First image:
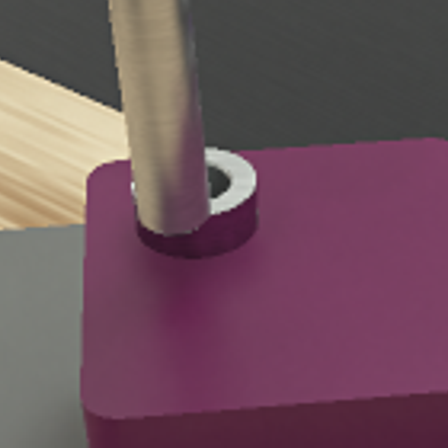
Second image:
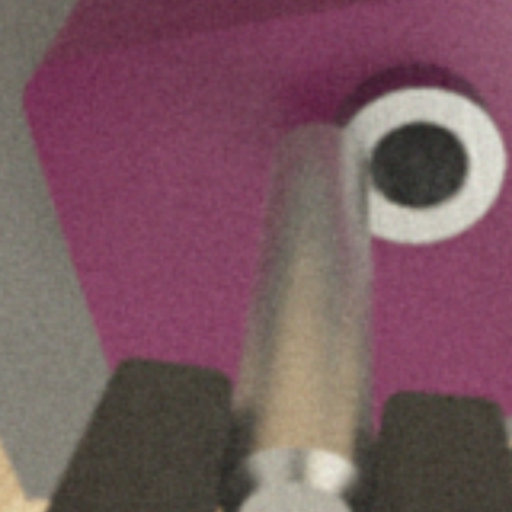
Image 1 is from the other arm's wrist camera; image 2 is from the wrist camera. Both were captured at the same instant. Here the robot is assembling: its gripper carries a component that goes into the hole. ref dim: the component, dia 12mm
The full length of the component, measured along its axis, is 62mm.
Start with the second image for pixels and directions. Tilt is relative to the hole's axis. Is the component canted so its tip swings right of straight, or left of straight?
Right

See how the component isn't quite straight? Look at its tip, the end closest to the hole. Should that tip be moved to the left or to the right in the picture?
Left

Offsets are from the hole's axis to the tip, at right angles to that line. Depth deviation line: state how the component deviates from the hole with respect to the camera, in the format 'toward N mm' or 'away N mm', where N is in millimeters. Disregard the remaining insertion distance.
toward 3 mm

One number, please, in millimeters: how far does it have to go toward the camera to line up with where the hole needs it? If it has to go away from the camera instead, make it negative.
-3 mm
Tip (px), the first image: (175, 220)
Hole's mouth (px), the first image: (194, 181)
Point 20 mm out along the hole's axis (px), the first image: (185, 79)
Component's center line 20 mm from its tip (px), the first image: (163, 118)
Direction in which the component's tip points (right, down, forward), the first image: [0.02, 0.76, 0.65]
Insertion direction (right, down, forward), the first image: [0.01, 0.79, 0.62]
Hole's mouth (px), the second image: (419, 168)
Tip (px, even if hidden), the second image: (320, 161)
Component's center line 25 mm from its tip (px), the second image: (313, 267)
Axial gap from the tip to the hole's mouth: 0.0 cm
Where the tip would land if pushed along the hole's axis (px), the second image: (320, 160)
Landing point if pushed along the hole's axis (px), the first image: (176, 222)

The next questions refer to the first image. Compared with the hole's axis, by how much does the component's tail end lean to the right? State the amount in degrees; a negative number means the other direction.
-1

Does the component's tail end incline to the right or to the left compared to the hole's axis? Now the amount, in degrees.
1° left
